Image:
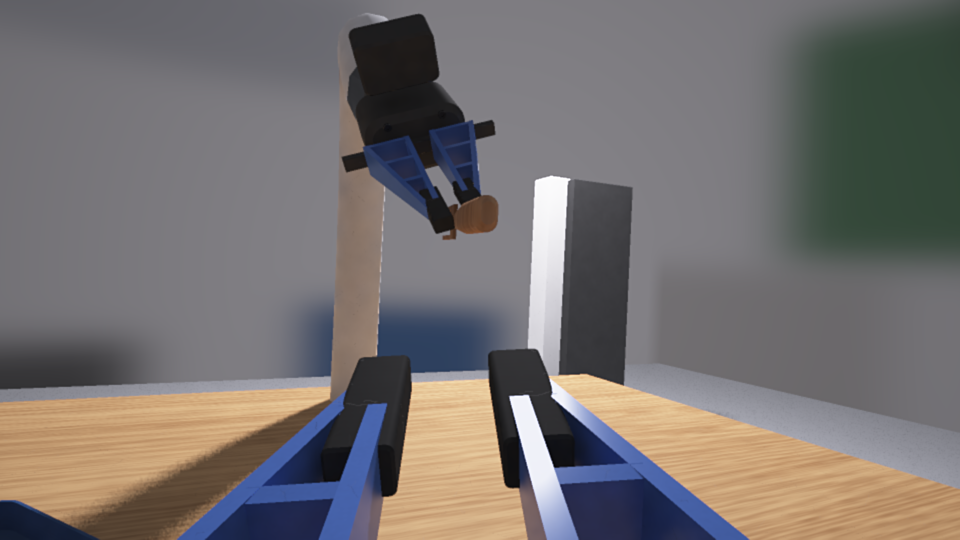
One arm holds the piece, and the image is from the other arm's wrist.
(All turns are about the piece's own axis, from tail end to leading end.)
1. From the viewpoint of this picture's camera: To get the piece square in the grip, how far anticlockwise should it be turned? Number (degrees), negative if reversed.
19
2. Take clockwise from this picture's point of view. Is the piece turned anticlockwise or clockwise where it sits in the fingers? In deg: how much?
19° clockwise
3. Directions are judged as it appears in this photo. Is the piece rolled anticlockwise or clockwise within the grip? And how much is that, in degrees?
19° clockwise
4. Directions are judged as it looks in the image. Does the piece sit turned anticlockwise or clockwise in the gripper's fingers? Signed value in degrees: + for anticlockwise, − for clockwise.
-19
